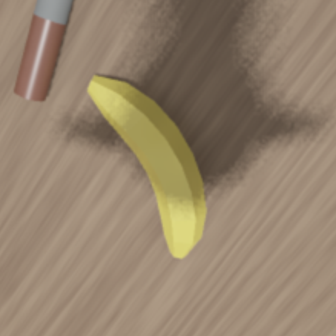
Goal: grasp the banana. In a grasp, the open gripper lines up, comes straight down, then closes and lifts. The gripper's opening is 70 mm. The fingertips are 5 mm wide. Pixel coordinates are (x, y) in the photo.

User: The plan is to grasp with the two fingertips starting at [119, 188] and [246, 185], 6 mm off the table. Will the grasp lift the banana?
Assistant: Yes.
